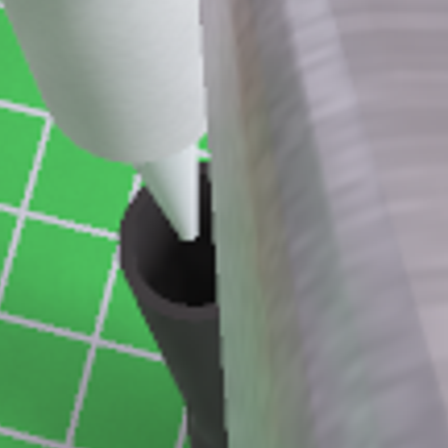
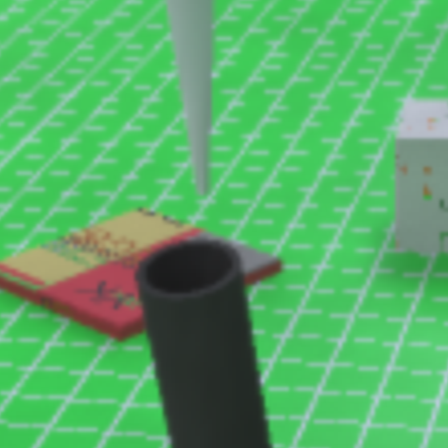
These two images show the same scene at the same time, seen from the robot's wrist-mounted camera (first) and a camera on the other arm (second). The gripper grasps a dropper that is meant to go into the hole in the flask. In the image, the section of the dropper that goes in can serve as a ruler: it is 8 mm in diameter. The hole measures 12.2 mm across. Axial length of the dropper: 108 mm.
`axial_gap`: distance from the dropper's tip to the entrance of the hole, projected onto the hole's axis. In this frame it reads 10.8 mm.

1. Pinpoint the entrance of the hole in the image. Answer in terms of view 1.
(198, 239)
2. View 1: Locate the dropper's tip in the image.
(188, 231)
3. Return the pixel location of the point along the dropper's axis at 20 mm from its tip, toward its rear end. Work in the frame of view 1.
(164, 153)
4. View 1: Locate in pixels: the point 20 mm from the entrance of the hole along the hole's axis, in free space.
(160, 144)
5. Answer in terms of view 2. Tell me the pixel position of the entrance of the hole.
(188, 268)
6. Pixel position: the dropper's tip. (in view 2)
(202, 192)
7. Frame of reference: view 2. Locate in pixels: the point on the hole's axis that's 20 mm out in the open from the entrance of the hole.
(163, 137)
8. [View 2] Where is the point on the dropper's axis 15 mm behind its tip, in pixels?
(195, 85)
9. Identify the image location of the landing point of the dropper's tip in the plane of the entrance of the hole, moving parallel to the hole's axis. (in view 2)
(215, 261)
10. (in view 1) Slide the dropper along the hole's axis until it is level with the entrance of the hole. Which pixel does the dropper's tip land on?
(208, 279)
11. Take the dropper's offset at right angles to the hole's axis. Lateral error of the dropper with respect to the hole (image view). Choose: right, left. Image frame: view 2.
Right
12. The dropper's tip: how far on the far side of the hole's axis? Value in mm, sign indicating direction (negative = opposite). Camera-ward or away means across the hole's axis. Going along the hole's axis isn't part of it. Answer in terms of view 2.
+0.5
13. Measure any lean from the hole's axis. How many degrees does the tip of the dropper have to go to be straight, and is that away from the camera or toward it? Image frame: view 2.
3.2°, away from the camera
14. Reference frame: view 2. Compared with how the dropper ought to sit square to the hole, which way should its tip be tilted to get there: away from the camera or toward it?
Away from the camera
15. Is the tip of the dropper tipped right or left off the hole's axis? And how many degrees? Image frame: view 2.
5.7 degrees left
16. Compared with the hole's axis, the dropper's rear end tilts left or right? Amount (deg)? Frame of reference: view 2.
5.7 degrees right
